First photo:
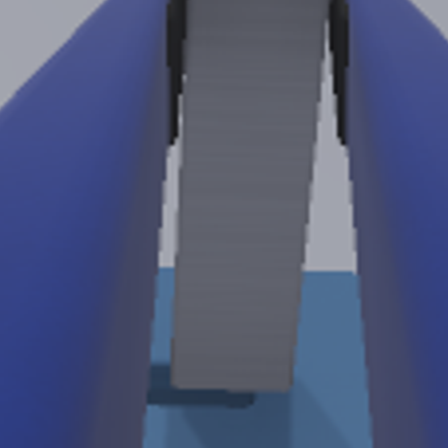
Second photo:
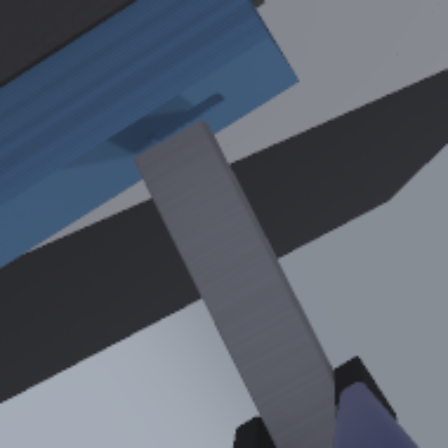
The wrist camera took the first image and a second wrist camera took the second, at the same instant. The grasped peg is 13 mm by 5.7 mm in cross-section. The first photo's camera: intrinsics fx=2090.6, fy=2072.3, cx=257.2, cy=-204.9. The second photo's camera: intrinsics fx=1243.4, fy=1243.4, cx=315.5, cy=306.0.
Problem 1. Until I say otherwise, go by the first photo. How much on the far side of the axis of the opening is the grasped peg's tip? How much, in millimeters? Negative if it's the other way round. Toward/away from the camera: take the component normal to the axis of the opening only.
0

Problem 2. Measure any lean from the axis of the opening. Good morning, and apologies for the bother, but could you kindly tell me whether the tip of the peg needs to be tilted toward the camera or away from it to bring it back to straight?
Toward

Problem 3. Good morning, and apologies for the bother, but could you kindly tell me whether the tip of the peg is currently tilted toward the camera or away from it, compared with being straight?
Away

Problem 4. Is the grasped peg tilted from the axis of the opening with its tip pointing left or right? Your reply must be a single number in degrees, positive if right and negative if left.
-3

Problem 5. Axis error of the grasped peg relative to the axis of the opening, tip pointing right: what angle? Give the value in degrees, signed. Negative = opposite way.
-3

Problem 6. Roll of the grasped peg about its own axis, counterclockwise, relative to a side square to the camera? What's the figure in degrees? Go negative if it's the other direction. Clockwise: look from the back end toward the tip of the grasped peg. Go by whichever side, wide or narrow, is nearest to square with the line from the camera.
3

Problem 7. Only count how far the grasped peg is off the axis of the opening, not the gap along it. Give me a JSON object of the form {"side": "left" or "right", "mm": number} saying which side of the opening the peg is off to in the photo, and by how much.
{"side": "right", "mm": 4}
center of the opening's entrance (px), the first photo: (192, 383)
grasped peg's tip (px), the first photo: (231, 368)
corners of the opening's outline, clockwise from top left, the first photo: (132, 361), (254, 364), (253, 406), (127, 403)
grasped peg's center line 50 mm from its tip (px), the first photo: (256, 16)
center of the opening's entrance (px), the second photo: (186, 118)
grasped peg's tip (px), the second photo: (171, 142)
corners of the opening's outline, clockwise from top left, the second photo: (147, 136), (217, 92), (225, 100), (157, 143)
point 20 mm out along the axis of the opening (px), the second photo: (248, 223)
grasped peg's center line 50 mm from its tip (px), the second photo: (310, 418)
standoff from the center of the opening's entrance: 2 mm
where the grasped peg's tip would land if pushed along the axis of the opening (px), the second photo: (165, 132)
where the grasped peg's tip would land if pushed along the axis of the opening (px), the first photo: (231, 382)

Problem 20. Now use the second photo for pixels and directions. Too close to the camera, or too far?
Too far.

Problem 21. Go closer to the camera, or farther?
Closer.

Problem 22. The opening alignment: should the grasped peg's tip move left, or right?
right
